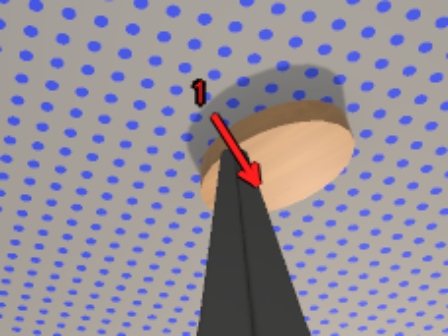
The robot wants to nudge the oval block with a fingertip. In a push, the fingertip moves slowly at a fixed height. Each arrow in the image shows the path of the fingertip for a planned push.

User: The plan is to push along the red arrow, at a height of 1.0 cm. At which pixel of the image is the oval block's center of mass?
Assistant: (273, 160)

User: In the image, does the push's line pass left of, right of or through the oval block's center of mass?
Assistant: Left of it

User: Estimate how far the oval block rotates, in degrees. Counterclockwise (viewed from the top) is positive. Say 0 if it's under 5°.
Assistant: 35
